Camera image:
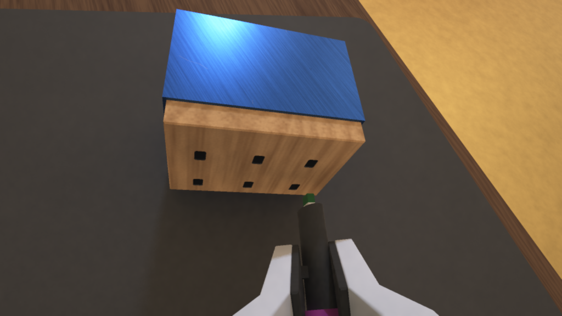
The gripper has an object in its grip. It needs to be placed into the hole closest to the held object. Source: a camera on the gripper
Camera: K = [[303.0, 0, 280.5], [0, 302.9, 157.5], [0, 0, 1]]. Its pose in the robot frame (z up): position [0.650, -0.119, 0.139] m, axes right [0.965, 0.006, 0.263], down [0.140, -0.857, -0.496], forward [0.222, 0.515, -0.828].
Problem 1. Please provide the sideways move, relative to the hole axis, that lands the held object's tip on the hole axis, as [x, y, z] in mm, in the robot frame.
[0.1, 0.0, 6.5]
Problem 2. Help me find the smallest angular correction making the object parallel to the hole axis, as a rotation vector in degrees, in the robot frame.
[-2, 0, -1]
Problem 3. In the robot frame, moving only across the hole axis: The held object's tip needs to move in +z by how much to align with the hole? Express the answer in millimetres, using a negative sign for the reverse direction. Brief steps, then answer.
Move right ≈ 2.6 mm, along [0.92, 0.07, 0.39]
Move away from the camera ≈ -5.9 mm, along [0.39, 0.03, -0.92]
z: 2.6 × 0.39 + -5.9 × -0.92 = 6.4 mm
Answer: +6.4
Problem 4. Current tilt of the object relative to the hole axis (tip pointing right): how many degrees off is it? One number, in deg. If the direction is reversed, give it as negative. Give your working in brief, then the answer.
Tip at (308, 195)
30 mm back along its center line: (318, 280)
If it were straight, that would be at (318, 280)
The difference has a component of 0.4 px left
At about 3.04 px/mm, that's 0.4 / 3.04 = 0.1 mm
Its tail end leans asin(0.1 / 30) = 0° that way
Answer: 0
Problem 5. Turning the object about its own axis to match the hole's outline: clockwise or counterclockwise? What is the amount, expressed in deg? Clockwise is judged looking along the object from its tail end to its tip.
Unclear from this view: probably between 23 degrees clockwise and 12 degrees counterclockwise. A closer look or another angle would help.
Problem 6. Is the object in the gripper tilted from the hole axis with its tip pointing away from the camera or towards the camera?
Towards
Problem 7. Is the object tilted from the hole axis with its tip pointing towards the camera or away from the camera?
Towards
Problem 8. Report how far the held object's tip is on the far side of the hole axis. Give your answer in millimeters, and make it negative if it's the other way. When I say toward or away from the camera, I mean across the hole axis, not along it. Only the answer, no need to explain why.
+5.9
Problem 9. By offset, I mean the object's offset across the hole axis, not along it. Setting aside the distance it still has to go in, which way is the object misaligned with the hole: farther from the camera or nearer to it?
Farther
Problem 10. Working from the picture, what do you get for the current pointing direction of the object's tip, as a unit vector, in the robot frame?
[-0.09, 1.00, 0.04]
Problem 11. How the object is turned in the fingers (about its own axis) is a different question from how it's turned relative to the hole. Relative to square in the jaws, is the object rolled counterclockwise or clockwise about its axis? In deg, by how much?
Can't tell exactly from this view: probably between 39 degrees clockwise and 5 degrees clockwise. I'd look again from closer, or from another side.
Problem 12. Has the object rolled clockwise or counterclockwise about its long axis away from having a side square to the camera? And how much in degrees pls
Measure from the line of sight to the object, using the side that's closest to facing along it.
Hard to tell from this view: somewhere between 49 degrees clockwise and 15 degrees clockwise. A closer look or another angle would help.
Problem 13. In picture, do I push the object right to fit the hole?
Yes
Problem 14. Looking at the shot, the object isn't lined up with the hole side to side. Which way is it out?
Left
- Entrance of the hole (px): (310, 163)
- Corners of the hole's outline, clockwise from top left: (309, 159), (317, 160), (312, 167), (304, 167)
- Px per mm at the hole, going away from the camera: 1.2
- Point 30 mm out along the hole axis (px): (321, 243)
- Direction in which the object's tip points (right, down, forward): [-0.07, -0.88, 0.46]
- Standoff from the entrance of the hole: 10.2 mm
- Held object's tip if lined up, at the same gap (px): (314, 188)
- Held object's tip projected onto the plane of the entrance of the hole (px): (305, 171)
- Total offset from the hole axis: 6.5 mm
